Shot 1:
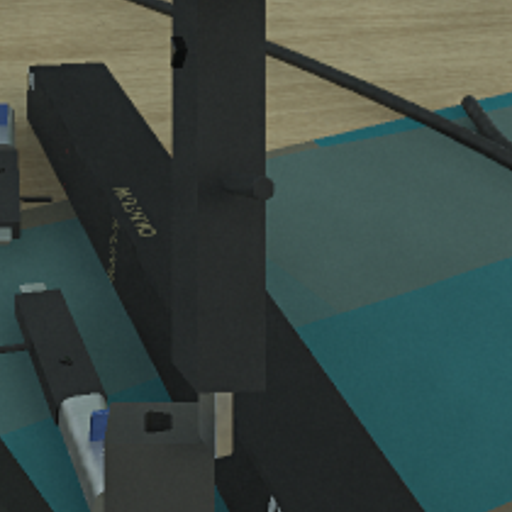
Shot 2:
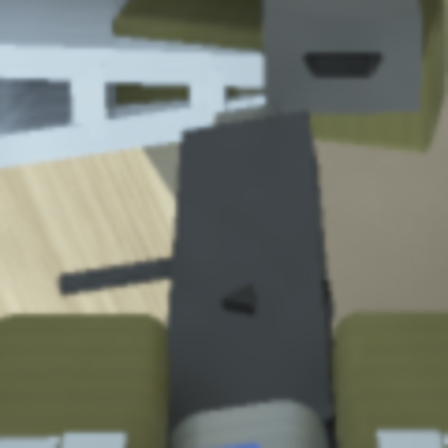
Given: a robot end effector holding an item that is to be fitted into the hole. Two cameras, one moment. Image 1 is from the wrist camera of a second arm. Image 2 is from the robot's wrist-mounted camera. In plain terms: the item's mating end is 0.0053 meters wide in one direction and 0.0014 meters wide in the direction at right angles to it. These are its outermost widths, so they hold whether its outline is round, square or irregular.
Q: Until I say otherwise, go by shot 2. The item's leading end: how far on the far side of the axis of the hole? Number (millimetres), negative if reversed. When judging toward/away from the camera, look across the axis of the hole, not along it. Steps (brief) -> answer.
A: Shot 2: tip at [249, 115], hole at [342, 65]
Shot 1: tip at [216, 446], hole at [159, 421]
Let g be the gap along the axis, d the offset away from shot 2's camera, and s the offset to the right in shot 2
s ≈ -7.2 mm
In shot 2 it looks 2.8 mm out along the axis: 0.45 g + 0.89 d + 0.06 s = 2.8
In shot 1 it looks -1.7 mm out along the axis: 0.96 g + 0.02 d + 0.26 s = -1.7
Solving: g = 0.1 mm, d = 3.6 mm
=> 3.6
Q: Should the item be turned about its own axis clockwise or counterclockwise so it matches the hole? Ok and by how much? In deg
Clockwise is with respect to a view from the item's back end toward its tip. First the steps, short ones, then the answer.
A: Across its tip, its midline runs from [216, 120] to [283, 110]
Matched to the hole, that would run from [215, 115] to [283, 115]
So it's rolled about 10° counterclockwise
=> 10 degrees clockwise
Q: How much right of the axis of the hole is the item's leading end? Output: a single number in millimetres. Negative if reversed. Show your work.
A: Tip at [249, 115], hole at [342, 65]
Gap along the axis ≈ 0.2 mm
Pushed straight in, it lands at [249, 114]
Its miss has a component of 96.2 px left
Scale that way ≈ 13.37 px/mm
Offset = 96.2 / 13.37 = 7.2 mm
=> -7.2
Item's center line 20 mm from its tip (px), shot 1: [216, 158]
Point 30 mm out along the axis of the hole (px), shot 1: [159, 26]
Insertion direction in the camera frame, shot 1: [0.00, 1.00, 0.00]
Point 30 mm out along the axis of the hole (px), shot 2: [373, 304]
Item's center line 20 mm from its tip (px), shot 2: [250, 267]
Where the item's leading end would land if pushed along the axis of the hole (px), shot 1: [216, 448]
